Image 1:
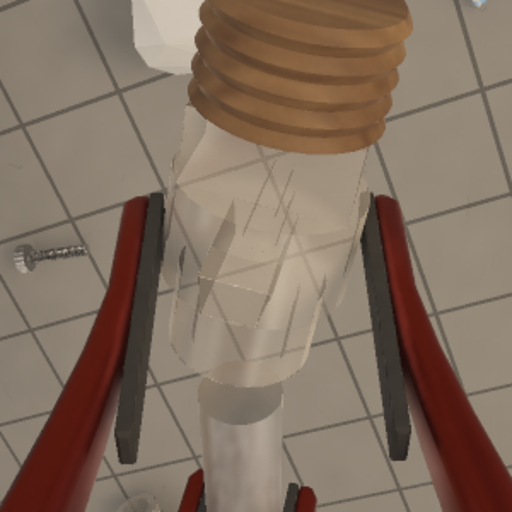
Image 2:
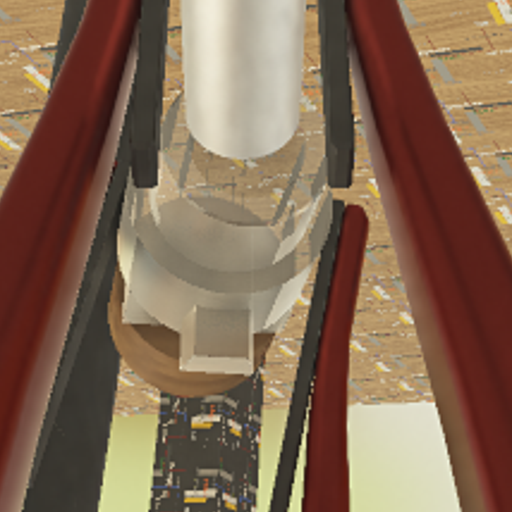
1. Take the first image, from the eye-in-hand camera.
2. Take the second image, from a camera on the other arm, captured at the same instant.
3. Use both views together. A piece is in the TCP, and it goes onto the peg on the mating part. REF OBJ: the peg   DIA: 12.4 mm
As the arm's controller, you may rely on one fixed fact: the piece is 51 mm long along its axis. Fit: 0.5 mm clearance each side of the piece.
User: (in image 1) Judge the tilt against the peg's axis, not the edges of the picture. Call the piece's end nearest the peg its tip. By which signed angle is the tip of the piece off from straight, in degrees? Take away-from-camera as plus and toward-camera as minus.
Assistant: -5°
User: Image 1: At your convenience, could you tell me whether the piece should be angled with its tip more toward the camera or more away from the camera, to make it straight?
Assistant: Away
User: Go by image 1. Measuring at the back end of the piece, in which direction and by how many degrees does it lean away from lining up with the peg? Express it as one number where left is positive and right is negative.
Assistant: -10°
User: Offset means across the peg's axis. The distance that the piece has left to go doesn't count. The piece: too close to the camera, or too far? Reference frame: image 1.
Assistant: Too far
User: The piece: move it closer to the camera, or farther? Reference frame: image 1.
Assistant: Closer
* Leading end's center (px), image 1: (238, 339)
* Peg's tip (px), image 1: (240, 391)
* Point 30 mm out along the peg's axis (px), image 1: (235, 230)
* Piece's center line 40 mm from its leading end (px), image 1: (292, 79)
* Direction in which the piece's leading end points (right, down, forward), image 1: [-0.19, 0.81, 0.56]
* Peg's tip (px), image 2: (242, 111)
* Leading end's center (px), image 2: (247, 144)
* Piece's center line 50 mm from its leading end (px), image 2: (192, 314)
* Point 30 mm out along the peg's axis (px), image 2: (242, 261)
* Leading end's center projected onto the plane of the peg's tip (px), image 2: (247, 96)
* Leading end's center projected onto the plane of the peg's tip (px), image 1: (240, 380)
